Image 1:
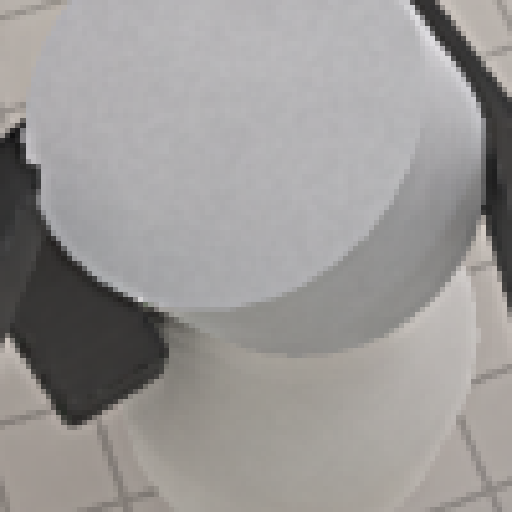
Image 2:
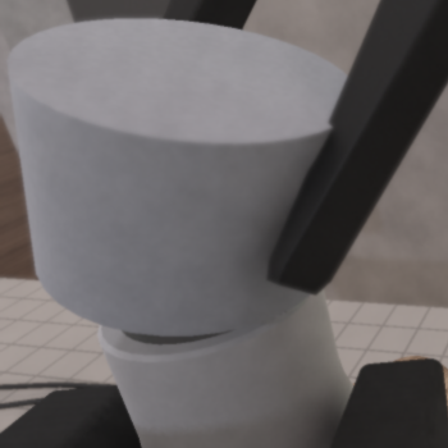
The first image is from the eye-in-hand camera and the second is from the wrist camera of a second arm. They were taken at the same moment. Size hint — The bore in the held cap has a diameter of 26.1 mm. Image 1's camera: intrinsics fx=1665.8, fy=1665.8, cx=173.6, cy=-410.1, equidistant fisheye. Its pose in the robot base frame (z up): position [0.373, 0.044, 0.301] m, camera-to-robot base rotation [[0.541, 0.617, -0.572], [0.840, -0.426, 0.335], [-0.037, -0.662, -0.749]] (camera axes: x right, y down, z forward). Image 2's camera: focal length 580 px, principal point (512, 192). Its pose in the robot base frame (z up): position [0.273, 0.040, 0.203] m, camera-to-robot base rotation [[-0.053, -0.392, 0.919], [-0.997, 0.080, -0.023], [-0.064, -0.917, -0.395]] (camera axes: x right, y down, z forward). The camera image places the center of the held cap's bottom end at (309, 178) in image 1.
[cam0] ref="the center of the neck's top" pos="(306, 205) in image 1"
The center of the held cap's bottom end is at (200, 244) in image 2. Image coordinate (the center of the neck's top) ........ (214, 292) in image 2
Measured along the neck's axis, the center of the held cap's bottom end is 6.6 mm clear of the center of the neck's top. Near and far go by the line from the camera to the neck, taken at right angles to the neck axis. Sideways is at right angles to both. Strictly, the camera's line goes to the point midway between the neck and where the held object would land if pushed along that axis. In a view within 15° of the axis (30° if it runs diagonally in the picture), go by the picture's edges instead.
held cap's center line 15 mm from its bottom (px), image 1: (247, 128)
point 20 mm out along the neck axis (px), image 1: (315, 114)
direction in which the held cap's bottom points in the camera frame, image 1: [0.37, 0.55, 0.75]
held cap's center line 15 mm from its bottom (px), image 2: (203, 130)
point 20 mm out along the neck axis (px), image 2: (165, 134)
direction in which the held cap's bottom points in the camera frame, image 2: [-0.27, 0.84, 0.46]
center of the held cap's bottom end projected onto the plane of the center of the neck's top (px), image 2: (215, 292)
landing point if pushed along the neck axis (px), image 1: (306, 205)
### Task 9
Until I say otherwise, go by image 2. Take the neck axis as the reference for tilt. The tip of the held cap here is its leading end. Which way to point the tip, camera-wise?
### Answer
Toward the camera.
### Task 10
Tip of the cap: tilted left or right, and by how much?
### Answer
Left by 13.3°
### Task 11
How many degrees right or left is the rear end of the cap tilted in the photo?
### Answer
13.3° right.
